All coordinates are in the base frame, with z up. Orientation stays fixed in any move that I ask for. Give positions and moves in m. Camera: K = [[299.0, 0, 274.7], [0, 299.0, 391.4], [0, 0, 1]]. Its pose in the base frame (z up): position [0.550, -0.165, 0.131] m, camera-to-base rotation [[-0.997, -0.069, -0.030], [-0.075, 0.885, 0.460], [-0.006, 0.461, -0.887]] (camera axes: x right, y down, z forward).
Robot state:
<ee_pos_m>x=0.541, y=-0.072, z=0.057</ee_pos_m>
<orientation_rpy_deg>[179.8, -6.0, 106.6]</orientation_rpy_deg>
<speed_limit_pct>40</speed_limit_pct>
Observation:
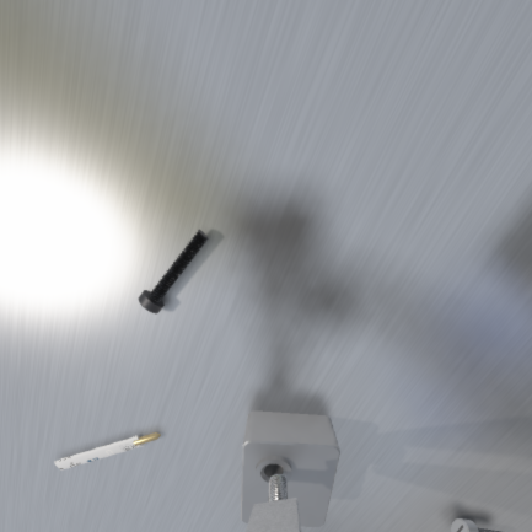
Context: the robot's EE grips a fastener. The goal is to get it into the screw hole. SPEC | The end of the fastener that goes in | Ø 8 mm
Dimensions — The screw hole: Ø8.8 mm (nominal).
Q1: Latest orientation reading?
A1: [179.8, -6.0, 106.6]
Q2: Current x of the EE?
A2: 0.541 m
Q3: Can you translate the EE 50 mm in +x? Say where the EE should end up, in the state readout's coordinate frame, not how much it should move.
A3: x=0.591, y=-0.072, z=0.057
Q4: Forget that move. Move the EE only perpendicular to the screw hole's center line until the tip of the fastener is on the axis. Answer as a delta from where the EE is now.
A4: x=0.002, y=-0.001, z=0.000
